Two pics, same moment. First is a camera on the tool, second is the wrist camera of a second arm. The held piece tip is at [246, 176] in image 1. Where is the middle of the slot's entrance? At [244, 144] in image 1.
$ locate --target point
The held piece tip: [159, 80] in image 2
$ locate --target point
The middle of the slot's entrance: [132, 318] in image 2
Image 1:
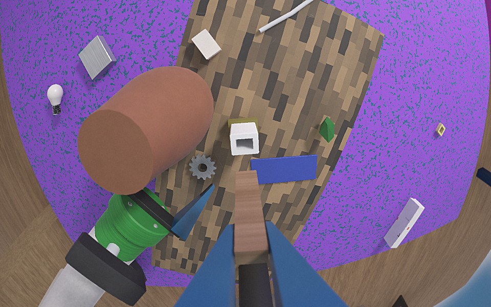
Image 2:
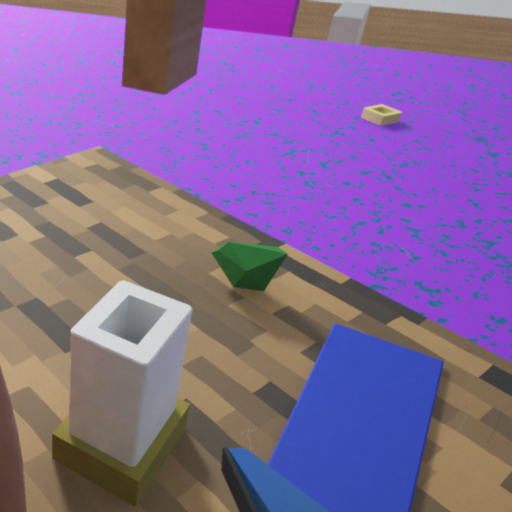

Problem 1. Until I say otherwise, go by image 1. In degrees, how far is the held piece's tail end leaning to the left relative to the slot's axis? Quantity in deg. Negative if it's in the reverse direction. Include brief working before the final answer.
Leading end at [246, 176]
50 mm back along its center line: [249, 222]
If it were straight, that would be at [249, 222]
The difference has a component of 0.4 px to the left
At about 1.9 px/mm, that's 0.4 / 1.9 = 0.2 mm
Its tail end leans asin(0.2 / 50) = 0° that way
=> 0

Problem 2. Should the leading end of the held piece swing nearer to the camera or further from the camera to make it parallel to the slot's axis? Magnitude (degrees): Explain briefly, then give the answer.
If it were straight, the held piece would be seen about 29° from end-on
It's seen about 29° from end-on
Its tail end leans 29 - 29 = 0°
=> 0°

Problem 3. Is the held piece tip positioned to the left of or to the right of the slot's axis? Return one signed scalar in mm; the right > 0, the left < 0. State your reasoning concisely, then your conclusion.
Leading end at [246, 176], slot at [244, 144]
Gap along the axis ≈ 62.6 mm
Pushed straight in, it lands at [244, 145]
Its miss has a component of 0.6 px to the left
Scale that way ≈ 1.02 px/mm
Offset = 0.6 / 1.02 = 0.6 mm
=> -0.6

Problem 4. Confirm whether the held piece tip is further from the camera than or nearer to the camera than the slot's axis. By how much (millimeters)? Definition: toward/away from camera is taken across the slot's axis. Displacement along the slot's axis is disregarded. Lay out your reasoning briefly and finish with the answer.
Image 1: leading end at [246, 176], slot at [244, 144]
Image 2: leading end at [159, 80], slot at [132, 318]
Let g be the gap along the axis, d the offset away from image 1's camera, and s the offset to the right in image 1
s ≈ -0.6 mm
In image 1 it looks 23.2 mm out along the axis: 0.36 g + 0.93 d = 23.2
In image 2 it looks 47.7 mm out along the axis: 0.77 g - 0.26 d + 0.58 s = 47.7
Solving: g = 62.6 mm, d = 0.7 mm
=> Further, 0.7 mm
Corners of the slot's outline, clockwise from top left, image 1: [235, 139], [252, 138], [253, 149], [236, 150]
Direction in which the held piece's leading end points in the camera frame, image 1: [-0.03, -0.39, 0.92]
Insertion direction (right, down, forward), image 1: [-0.03, -0.39, 0.92]
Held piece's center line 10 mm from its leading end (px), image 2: [164, 28]
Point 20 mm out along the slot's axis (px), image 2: [139, 254]
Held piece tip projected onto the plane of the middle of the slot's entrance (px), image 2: [135, 320]

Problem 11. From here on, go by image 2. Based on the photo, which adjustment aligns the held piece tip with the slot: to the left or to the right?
Left

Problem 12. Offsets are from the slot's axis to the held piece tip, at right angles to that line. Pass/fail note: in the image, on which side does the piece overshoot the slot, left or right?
Right
